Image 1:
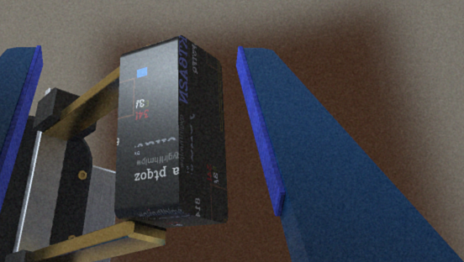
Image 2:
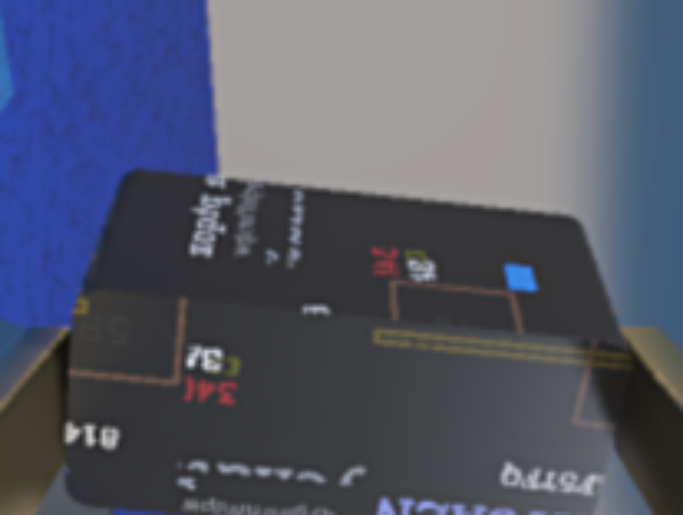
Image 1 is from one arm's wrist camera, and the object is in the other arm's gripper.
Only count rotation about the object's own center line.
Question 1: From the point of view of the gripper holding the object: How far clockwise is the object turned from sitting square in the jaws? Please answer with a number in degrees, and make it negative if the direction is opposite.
7.0
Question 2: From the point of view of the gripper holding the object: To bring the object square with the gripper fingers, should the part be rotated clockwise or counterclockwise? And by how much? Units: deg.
7.0 deg counterclockwise
